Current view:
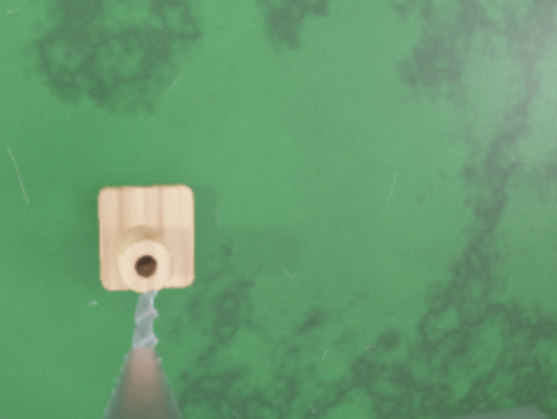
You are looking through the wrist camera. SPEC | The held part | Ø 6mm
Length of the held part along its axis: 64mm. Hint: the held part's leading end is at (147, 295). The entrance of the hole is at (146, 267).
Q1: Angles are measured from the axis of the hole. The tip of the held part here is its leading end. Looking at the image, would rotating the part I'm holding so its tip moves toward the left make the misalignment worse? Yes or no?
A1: No

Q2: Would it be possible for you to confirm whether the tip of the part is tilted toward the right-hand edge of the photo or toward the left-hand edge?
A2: It is tilted toward the right-hand edge.

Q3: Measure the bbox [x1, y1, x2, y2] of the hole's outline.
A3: [135, 255, 158, 278]

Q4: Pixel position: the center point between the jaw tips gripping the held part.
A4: (142, 397)

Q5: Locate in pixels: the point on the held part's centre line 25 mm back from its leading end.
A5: (145, 336)

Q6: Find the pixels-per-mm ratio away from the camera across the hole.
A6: 3.1

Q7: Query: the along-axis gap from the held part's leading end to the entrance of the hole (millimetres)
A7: 31.6 mm

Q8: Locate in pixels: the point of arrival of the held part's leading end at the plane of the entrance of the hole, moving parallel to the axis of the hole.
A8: (137, 266)

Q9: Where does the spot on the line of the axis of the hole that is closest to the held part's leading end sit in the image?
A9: (158, 296)
